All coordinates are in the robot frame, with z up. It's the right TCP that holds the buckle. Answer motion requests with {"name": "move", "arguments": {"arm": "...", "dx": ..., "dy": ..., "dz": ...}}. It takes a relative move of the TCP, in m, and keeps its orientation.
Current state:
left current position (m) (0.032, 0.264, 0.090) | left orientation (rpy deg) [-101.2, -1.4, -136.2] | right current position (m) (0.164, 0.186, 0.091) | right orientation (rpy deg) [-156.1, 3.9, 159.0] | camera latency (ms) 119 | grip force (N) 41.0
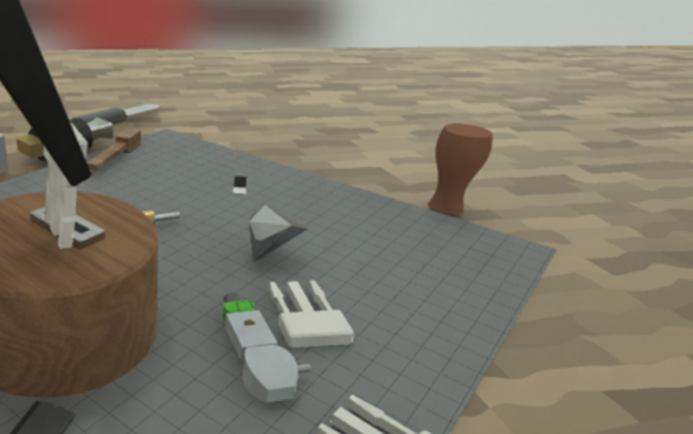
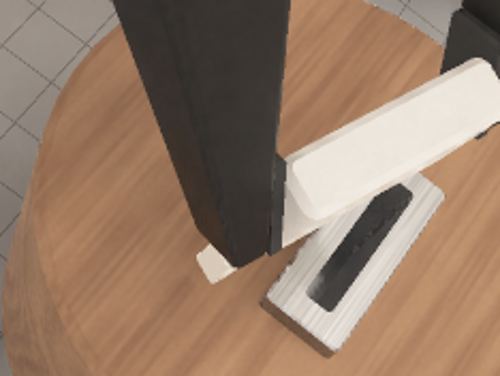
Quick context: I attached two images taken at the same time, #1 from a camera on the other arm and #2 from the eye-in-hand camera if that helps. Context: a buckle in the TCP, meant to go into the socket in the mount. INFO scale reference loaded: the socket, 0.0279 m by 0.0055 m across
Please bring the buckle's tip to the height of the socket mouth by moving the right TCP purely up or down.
{"name": "move", "arguments": {"arm": "right", "dx": 0.000, "dy": 0.000, "dz": -0.004}}
